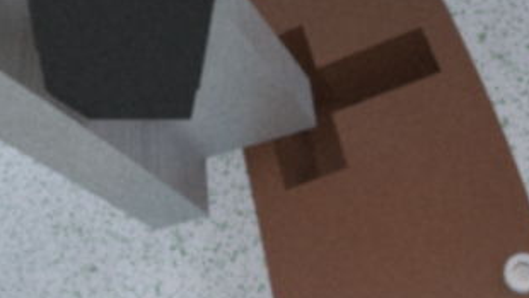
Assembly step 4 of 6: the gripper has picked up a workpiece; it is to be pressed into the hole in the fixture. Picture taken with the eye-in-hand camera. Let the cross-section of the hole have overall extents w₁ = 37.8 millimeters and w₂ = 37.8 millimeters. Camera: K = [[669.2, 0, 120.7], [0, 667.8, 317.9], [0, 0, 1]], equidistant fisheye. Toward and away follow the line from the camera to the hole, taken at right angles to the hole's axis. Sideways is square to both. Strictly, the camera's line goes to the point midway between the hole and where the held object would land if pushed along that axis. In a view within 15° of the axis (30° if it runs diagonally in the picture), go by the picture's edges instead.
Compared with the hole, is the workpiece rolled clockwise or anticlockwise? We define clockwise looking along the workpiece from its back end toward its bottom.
Clockwise
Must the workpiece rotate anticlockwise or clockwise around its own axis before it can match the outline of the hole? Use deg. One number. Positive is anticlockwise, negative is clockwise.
6
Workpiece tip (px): x=231, y=130
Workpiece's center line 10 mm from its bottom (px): x=207, y=108
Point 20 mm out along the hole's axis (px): x=312, y=27
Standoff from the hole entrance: 5.5 mm
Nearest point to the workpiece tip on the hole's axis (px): x=338, y=67
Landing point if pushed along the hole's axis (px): x=242, y=141
